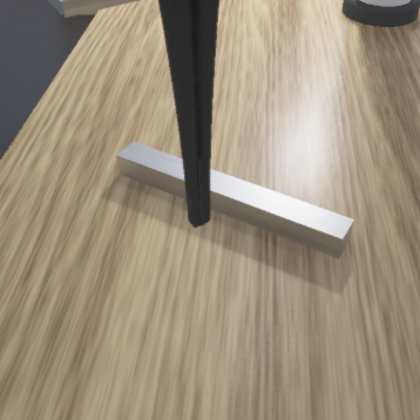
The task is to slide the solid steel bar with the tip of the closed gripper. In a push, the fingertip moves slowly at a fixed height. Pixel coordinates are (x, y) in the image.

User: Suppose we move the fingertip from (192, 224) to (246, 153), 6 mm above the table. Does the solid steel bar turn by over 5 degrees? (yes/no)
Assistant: yes
